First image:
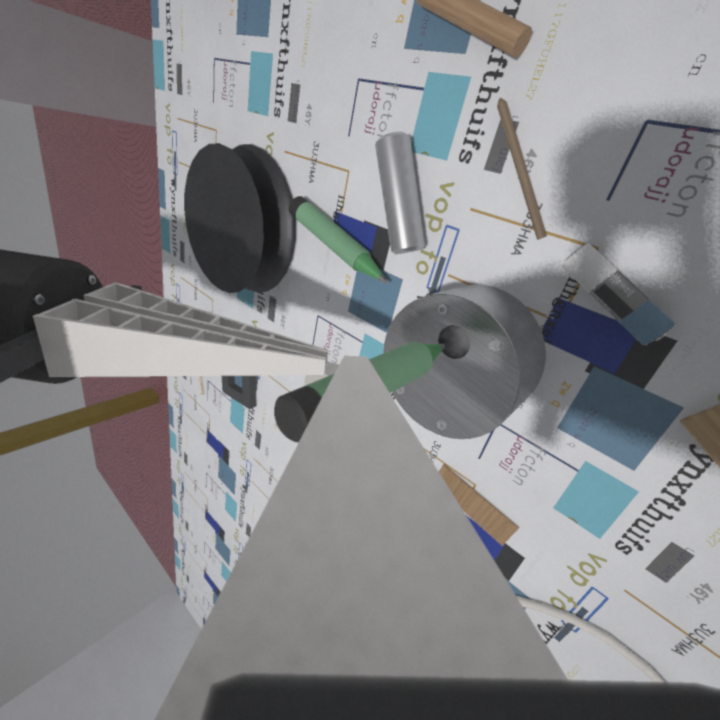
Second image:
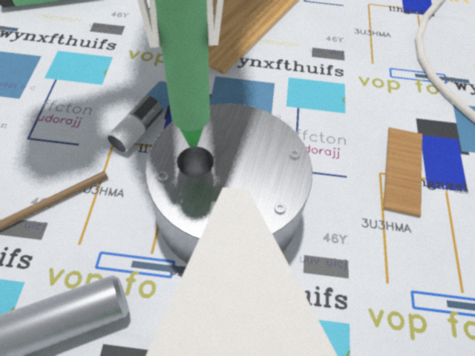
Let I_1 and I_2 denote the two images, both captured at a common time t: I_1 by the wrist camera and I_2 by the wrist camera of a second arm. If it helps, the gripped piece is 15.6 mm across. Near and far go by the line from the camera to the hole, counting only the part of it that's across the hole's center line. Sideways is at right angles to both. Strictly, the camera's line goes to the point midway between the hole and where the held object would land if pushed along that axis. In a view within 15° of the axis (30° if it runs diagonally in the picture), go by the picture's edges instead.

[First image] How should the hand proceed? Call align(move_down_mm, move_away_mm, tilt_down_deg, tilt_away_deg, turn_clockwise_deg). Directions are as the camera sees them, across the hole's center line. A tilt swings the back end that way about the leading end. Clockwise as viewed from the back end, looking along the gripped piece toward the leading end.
align(0.6, -0.2, 0, 0, 0)

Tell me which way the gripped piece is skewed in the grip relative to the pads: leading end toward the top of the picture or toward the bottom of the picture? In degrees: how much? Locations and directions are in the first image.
1 degree up
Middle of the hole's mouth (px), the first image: x=453, y=342
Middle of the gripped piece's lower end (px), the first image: x=443, y=345
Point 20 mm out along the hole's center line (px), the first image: x=433, y=351
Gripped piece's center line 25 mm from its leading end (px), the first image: x=416, y=358
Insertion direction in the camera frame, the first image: [0.64, -0.26, 0.72]
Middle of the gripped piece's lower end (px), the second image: x=193, y=150
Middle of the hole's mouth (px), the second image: x=195, y=161
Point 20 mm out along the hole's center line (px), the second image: x=193, y=135
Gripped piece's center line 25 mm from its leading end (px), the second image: x=190, y=114
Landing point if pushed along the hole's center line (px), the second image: x=194, y=162
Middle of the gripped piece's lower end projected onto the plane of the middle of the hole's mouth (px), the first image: x=452, y=341

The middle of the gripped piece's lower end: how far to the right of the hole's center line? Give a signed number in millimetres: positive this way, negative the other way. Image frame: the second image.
-0.3
